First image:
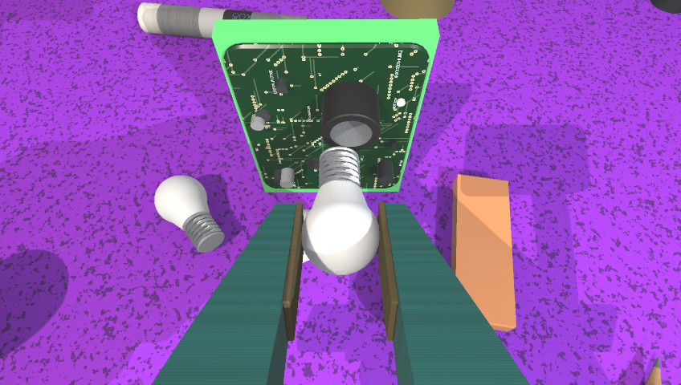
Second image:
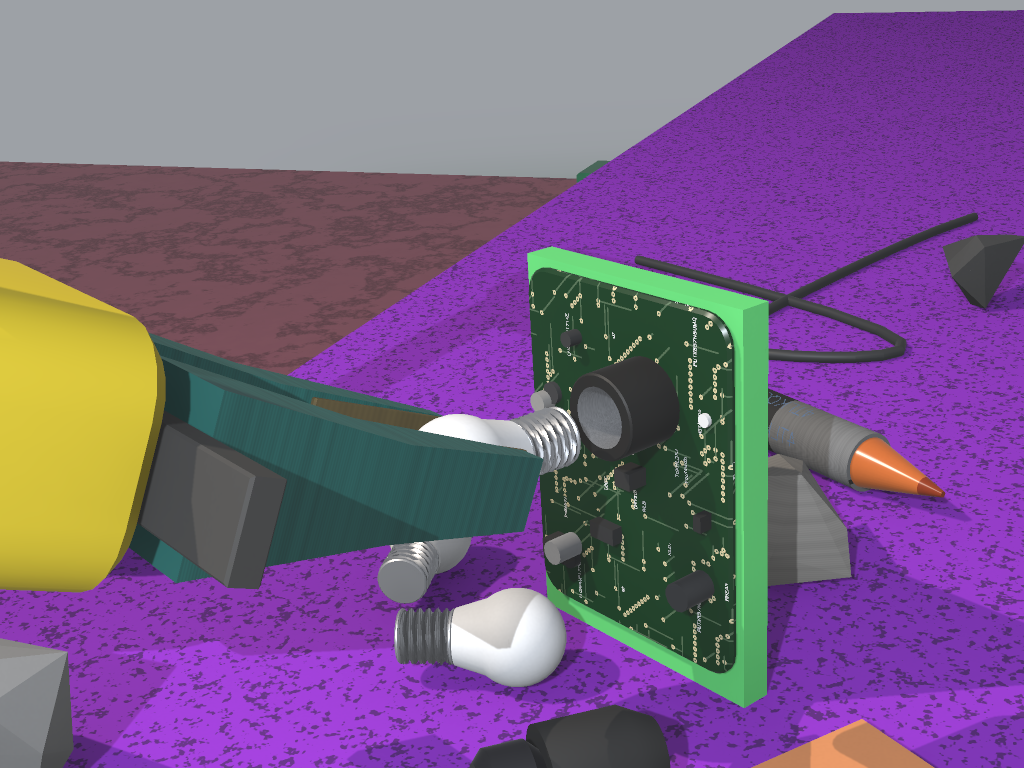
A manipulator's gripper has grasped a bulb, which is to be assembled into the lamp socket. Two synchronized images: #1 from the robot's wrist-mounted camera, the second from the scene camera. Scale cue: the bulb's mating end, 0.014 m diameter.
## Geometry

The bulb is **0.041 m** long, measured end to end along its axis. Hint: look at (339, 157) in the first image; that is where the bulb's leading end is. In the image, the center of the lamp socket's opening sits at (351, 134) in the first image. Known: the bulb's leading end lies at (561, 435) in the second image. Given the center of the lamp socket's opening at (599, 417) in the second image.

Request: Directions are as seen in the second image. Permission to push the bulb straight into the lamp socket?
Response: Not yet. Shift the bulb 1 mm toward the top of the picture and 5 mm nearer to the camera. Then push it straight in.
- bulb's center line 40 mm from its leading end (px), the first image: (341, 269)
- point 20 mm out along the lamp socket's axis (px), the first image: (352, 184)
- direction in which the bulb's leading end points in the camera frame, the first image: [-0.02, -0.85, 0.53]
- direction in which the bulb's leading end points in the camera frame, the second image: [0.77, -0.23, 0.60]
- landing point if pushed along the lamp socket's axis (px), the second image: (587, 425)
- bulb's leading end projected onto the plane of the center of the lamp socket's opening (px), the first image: (339, 139)
